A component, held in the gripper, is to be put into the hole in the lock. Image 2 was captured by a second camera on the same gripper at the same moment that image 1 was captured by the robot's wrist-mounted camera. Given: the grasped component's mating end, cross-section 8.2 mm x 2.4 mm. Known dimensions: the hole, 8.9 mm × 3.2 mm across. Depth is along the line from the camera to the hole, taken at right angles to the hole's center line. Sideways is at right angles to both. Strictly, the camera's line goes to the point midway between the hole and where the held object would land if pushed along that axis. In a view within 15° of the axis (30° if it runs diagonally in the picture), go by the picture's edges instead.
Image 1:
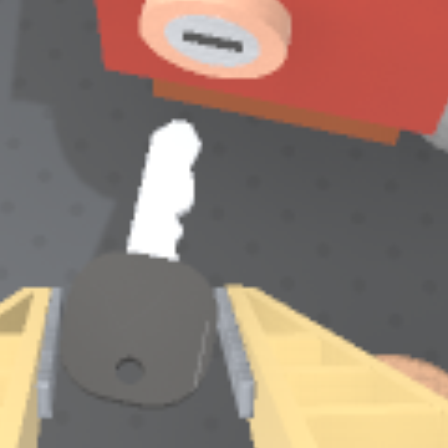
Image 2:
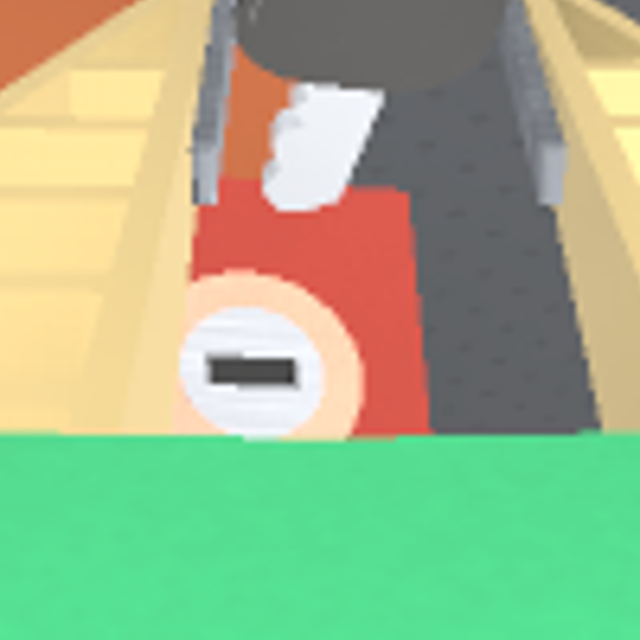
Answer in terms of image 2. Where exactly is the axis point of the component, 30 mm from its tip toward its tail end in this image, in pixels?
(361, 22)
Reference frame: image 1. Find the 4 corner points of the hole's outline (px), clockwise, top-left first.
(182, 30), (242, 42), (241, 52), (182, 40)
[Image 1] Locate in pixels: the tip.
(182, 124)
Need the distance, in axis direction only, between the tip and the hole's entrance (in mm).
7.0 mm
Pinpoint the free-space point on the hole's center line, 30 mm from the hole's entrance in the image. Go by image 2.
(329, 218)
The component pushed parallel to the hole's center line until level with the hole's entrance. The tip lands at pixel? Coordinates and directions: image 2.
(275, 235)
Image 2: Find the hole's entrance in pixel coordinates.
(252, 371)
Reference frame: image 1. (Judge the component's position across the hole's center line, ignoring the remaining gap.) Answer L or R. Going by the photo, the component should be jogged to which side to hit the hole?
R
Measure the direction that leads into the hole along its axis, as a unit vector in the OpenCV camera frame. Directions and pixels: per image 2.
[-0.24, 0.66, 0.72]
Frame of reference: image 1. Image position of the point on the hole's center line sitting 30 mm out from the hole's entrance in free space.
(165, 230)
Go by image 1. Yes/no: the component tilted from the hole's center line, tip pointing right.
no
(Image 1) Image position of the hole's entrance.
(212, 41)
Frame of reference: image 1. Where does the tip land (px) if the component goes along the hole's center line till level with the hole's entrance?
(191, 85)
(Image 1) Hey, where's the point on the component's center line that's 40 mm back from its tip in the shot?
(129, 373)
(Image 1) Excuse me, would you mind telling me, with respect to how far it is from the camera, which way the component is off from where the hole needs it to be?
Too far from the camera
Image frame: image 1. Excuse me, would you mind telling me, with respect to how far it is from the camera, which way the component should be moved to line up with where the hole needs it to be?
Nearer the camera
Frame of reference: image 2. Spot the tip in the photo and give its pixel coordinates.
(291, 200)
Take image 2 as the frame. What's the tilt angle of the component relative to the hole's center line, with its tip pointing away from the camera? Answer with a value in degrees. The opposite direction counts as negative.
1
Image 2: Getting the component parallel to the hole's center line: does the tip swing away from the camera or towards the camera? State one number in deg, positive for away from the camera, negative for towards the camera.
-1
